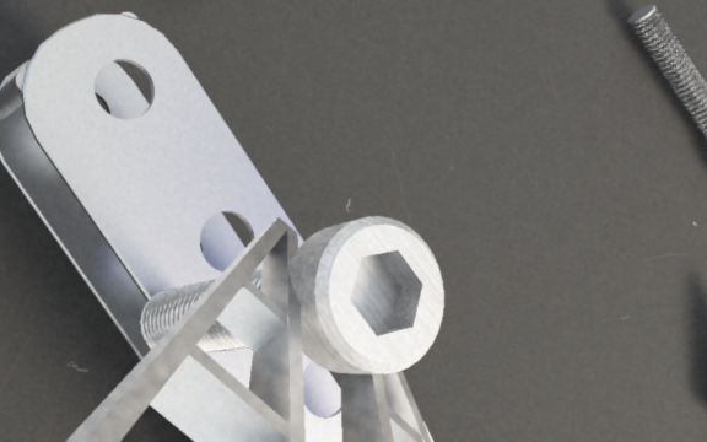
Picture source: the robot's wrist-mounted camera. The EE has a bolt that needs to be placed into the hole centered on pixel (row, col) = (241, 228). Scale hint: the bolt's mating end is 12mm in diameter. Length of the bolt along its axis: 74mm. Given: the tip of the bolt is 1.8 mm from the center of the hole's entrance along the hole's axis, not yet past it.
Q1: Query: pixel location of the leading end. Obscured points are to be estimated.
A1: (169, 321)
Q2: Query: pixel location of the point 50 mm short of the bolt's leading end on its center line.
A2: (293, 304)
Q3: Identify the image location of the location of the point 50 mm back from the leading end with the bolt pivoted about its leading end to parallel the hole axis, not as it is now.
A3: (309, 310)
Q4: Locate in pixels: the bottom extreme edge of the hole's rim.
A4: (231, 272)
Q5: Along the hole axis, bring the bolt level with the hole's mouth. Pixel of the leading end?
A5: (165, 321)
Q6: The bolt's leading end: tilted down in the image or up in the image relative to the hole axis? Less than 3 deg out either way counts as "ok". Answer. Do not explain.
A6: ok
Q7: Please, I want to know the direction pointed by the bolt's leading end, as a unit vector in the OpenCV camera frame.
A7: [-0.52, 0.27, 0.81]
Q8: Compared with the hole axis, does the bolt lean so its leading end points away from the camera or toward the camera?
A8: Away
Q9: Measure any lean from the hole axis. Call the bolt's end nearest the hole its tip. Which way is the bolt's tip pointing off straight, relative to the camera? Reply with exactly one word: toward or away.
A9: away
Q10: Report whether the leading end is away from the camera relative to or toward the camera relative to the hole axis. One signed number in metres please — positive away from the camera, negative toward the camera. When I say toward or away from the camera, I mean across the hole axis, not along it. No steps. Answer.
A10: -0.015
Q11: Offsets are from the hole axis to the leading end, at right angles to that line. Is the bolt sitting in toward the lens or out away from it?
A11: in
